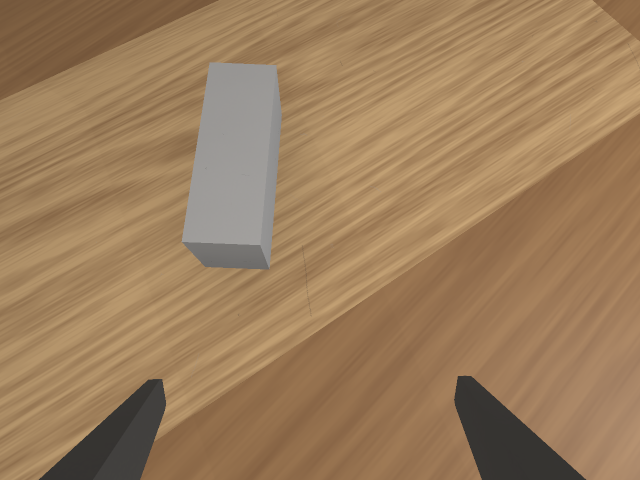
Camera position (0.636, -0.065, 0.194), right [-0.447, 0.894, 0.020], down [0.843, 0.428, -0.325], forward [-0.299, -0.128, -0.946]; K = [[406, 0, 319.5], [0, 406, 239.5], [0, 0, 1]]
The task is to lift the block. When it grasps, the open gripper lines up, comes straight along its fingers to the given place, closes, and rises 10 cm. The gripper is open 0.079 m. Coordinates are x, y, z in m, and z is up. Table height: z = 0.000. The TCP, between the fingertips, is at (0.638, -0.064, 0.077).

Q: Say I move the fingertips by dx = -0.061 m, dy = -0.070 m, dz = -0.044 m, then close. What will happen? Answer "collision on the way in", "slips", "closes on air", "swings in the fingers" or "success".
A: success

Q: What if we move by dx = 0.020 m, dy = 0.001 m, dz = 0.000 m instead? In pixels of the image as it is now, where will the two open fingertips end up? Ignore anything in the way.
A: (123, 468) and (433, 463)

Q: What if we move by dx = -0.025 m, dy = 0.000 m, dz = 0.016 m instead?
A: (199, 296) and (511, 294)

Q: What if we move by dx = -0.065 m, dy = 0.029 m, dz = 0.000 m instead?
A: (363, 235) and (616, 234)

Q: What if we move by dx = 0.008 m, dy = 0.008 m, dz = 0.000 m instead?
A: (173, 435) and (474, 430)
